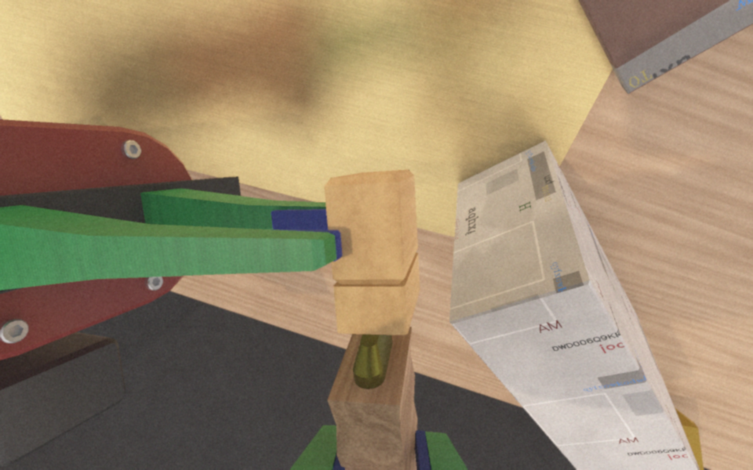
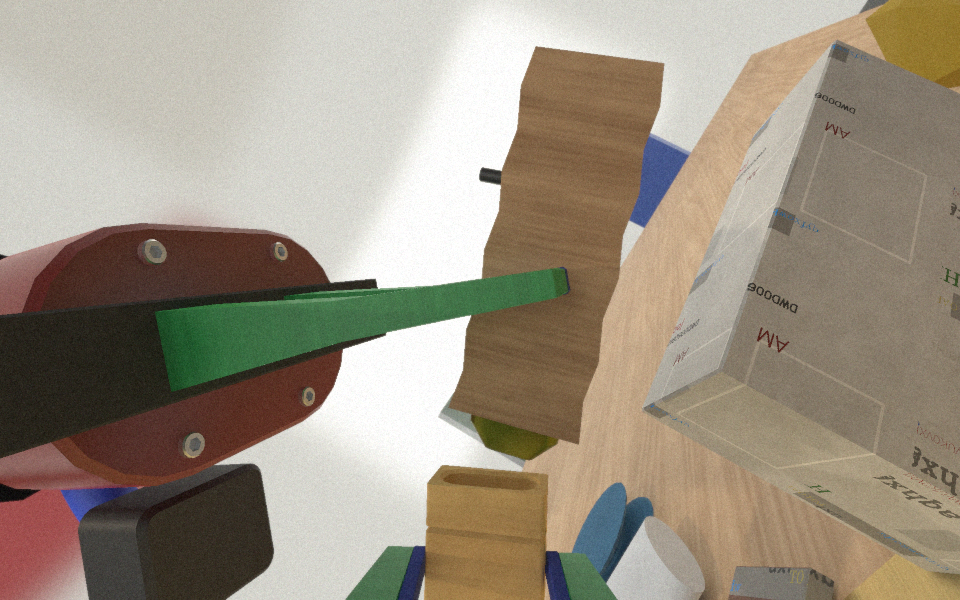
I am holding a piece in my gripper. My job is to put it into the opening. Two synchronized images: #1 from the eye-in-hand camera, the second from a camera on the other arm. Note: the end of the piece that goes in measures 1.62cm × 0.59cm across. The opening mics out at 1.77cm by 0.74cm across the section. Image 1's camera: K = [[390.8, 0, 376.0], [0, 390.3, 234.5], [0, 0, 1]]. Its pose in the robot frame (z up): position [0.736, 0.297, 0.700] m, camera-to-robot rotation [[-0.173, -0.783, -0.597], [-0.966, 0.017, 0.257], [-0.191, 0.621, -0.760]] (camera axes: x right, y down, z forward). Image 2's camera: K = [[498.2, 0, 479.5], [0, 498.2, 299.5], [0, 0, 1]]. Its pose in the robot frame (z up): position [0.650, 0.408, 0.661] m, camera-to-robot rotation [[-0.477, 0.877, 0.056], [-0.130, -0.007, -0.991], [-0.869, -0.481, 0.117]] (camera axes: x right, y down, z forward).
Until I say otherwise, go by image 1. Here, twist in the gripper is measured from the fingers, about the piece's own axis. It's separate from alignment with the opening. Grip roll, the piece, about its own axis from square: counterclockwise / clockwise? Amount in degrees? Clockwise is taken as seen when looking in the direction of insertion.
7° counterclockwise

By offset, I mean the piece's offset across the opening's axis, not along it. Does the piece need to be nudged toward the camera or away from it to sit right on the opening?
Toward it

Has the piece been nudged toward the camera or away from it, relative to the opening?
Away from it

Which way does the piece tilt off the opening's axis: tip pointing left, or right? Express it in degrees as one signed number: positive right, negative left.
-1

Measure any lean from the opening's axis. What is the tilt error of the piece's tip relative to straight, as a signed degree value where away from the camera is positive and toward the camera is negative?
-12°

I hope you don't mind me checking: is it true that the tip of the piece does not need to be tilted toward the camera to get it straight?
Yes
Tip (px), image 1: (371, 331)
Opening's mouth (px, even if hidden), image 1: (383, 308)
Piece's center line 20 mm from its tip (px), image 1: (379, 409)
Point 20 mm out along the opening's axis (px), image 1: (390, 408)
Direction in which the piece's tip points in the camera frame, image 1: [-0.08, -0.92, -0.38]
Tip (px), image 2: (508, 451)
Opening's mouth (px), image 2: (489, 478)
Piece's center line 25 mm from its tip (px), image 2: (539, 316)
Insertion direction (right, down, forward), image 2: [-0.03, 1.00, 0.00]
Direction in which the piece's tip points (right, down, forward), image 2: [-0.22, 0.97, 0.05]
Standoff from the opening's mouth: 0.64 cm
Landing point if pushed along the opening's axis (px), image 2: (507, 487)
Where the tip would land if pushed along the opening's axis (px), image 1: (369, 300)

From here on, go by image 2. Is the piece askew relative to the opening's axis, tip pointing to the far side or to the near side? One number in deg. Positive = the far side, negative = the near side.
3
